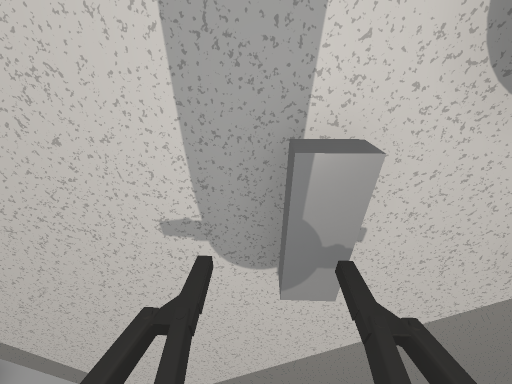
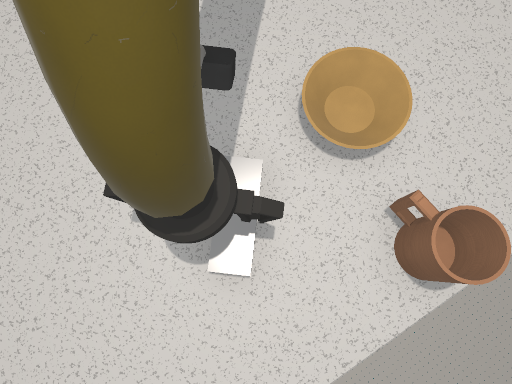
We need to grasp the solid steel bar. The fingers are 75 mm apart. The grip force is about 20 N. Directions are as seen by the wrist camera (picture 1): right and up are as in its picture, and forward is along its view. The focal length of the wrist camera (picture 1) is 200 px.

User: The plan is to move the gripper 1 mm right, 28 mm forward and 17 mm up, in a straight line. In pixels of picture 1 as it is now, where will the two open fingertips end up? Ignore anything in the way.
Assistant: [222, 225] and [322, 229]

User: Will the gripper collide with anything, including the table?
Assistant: Yes.

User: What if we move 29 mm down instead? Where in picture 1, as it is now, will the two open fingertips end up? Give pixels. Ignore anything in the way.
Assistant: [212, 309] and [336, 314]
